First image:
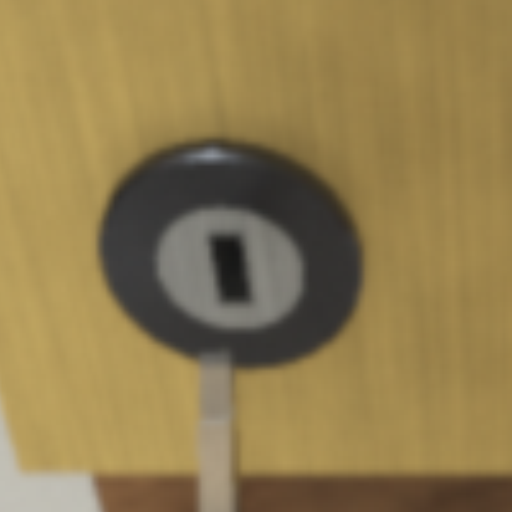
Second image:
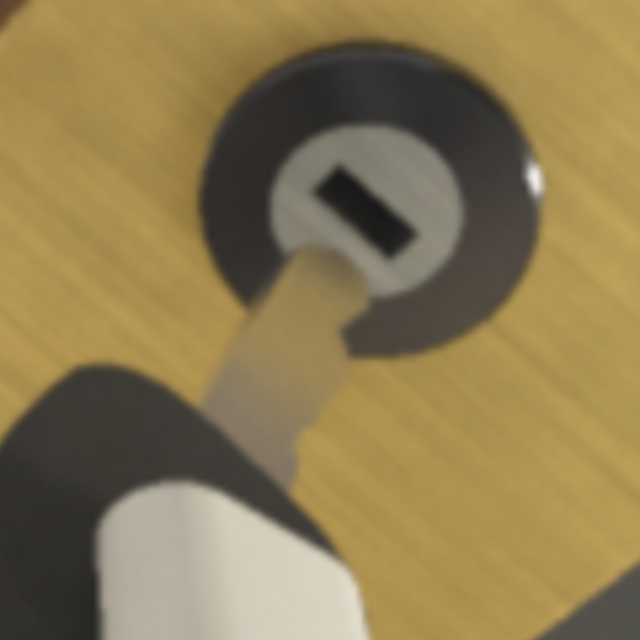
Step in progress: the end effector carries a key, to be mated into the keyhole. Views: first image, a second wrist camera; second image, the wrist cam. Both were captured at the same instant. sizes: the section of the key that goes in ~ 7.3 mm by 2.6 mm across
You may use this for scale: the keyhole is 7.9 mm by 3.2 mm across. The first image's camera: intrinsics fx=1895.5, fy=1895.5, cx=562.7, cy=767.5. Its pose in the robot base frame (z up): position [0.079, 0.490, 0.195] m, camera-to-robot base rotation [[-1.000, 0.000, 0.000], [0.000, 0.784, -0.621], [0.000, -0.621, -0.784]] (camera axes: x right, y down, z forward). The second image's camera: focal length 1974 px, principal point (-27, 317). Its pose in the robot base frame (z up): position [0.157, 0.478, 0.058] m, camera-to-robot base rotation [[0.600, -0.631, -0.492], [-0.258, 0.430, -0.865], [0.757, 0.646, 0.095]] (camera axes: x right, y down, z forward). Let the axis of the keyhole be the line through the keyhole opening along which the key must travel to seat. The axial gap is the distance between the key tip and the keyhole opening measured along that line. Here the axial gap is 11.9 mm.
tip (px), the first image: (217, 361)
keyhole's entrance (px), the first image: (230, 269)
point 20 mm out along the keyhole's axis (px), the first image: (205, 415)
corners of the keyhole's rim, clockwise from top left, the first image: (206, 233), (242, 233), (253, 304), (219, 304)
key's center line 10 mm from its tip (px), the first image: (219, 444)
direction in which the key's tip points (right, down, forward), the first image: [-0.11, -0.83, 0.55]
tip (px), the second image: (340, 273)
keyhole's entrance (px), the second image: (365, 212)
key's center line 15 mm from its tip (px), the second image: (280, 379)
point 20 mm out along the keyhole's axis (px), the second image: (337, 334)
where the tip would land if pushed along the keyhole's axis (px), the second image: (356, 205)
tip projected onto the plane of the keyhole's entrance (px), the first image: (232, 277)
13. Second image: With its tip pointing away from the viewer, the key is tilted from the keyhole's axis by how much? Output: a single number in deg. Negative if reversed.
-3
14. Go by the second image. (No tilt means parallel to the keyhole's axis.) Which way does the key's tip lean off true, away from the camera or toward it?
Toward
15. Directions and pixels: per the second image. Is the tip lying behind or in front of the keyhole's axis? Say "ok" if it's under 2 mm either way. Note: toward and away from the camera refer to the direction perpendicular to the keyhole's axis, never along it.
ok
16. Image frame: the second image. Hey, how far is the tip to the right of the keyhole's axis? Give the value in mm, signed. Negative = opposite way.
-1
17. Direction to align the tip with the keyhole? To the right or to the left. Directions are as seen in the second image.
right
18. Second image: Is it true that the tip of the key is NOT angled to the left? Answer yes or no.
yes
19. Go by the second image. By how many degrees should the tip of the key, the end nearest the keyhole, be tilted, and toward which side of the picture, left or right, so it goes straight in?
8° to the left
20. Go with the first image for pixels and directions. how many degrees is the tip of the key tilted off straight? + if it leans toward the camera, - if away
+3°
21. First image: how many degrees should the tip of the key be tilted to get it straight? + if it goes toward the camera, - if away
-3°
